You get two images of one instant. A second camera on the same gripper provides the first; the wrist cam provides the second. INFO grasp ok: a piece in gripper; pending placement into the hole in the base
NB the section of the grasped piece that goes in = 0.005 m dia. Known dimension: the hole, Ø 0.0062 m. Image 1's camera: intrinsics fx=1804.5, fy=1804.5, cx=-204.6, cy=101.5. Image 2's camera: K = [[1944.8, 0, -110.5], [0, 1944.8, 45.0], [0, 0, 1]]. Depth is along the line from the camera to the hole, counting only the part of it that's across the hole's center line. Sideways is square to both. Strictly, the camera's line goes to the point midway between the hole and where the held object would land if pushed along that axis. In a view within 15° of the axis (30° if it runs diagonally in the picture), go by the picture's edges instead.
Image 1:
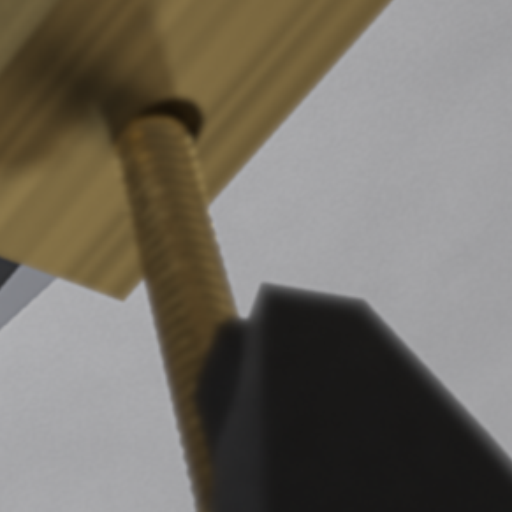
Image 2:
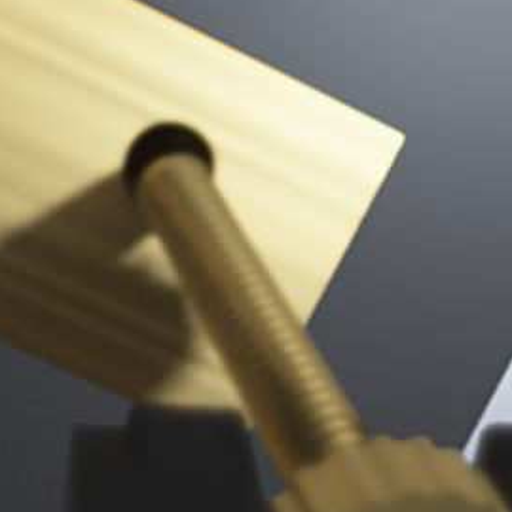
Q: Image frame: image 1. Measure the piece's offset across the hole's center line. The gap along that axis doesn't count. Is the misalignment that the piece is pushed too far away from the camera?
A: No
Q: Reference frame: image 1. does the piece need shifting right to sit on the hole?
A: yes
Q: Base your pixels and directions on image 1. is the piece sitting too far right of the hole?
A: no
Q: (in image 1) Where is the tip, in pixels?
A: (151, 144)
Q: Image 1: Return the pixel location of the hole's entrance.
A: (161, 134)
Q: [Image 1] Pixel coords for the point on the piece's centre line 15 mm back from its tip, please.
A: (193, 307)
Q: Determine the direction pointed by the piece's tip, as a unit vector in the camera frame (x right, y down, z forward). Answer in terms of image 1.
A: [-0.01, -0.62, 0.78]
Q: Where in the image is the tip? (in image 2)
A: (174, 187)
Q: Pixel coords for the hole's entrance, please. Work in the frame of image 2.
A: (169, 167)
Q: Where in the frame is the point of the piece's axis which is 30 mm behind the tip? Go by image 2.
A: (343, 489)
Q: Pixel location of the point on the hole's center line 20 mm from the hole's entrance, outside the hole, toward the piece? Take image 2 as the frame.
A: (260, 244)
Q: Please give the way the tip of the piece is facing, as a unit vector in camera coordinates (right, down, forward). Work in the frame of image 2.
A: [-0.15, -0.43, 0.89]
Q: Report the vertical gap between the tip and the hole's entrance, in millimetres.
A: 0.8 mm
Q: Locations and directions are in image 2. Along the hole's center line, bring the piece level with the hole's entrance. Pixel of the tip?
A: (170, 185)
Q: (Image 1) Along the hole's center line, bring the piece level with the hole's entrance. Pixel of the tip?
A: (146, 137)
